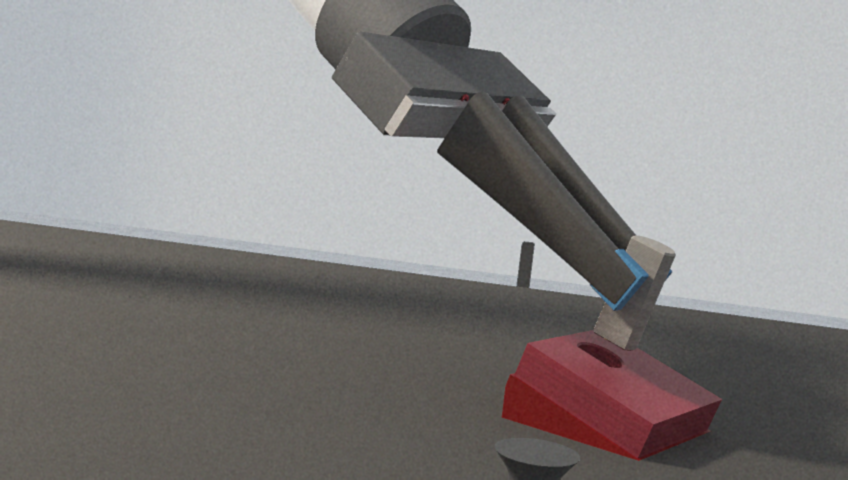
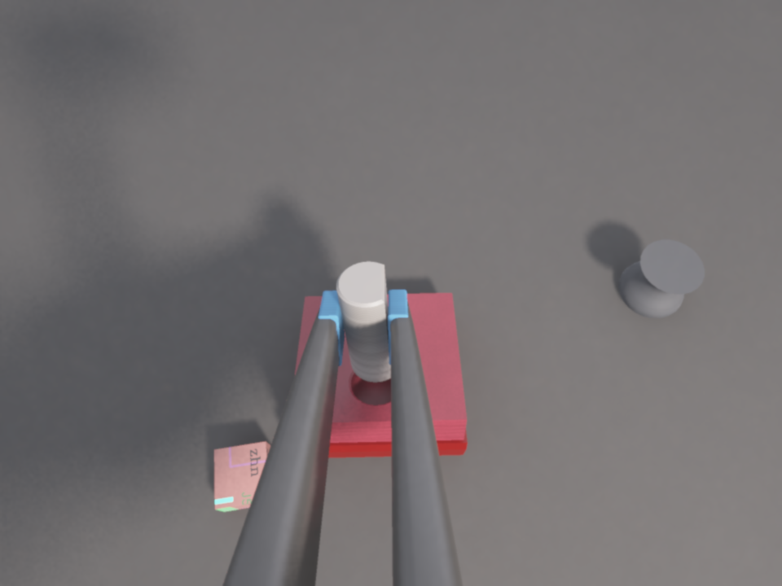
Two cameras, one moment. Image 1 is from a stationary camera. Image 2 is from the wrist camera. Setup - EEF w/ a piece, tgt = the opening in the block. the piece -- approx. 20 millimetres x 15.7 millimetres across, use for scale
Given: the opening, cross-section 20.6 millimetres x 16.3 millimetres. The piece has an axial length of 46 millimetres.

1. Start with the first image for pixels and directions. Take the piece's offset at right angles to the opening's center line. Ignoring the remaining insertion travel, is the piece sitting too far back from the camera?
No.

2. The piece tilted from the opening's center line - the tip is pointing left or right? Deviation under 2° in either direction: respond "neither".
neither

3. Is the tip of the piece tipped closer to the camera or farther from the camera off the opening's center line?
closer

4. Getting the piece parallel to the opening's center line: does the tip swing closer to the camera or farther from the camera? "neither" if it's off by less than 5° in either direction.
neither
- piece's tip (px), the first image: (614, 340)
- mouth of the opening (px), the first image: (600, 354)
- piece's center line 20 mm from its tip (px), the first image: (631, 299)
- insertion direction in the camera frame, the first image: [-0.33, 0.90, 0.29]
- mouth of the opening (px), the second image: (376, 381)
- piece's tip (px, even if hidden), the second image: (376, 361)
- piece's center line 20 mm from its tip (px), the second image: (372, 330)
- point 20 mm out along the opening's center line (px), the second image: (374, 351)
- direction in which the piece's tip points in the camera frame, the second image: [0.05, 0.65, 0.76]
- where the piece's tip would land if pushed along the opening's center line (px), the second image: (377, 374)
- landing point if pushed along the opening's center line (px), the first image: (606, 358)
